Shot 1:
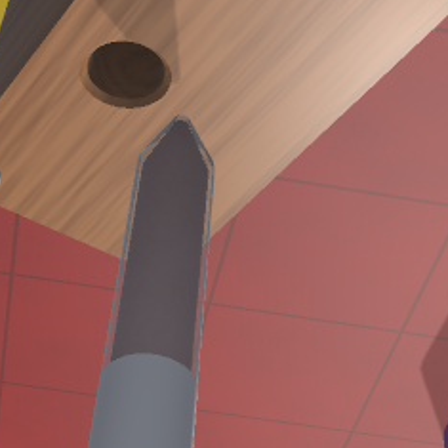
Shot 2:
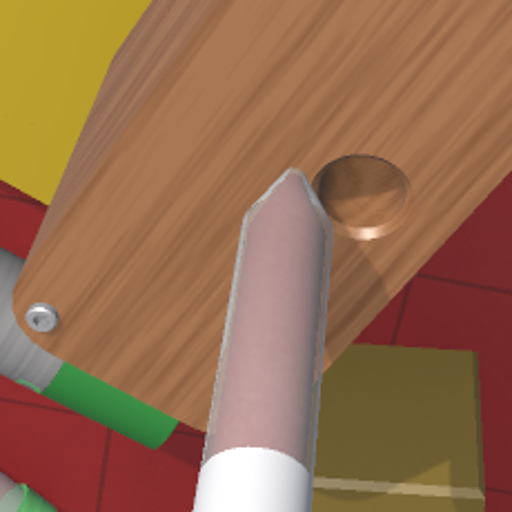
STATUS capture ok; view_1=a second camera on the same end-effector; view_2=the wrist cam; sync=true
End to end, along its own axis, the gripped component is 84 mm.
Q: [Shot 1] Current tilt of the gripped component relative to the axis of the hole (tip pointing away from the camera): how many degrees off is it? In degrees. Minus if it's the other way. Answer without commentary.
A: 5
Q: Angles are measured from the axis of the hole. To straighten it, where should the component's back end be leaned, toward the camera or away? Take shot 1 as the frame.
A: It should be leaned away from the camera.
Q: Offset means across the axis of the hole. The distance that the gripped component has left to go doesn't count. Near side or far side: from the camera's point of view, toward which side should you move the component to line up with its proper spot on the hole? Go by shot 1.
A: Near side
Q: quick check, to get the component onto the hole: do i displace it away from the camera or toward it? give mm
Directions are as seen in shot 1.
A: toward the camera, 4.1 mm
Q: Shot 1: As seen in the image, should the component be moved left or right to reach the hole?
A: Left
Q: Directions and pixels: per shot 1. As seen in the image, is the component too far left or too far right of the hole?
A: Too far right
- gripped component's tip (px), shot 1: (181, 122)
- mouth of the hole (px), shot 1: (125, 75)
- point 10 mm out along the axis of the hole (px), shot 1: (116, 128)
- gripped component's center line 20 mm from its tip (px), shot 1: (167, 231)
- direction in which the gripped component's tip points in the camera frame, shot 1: [0.06, -0.54, 0.84]
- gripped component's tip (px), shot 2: (294, 176)
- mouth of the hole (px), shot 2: (361, 197)
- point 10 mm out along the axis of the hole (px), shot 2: (357, 250)
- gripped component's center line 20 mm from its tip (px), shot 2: (278, 303)
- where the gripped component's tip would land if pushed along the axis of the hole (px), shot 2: (296, 159)
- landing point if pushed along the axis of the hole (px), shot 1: (183, 104)
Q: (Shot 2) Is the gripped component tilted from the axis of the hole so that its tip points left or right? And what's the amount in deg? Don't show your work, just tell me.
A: 1° left
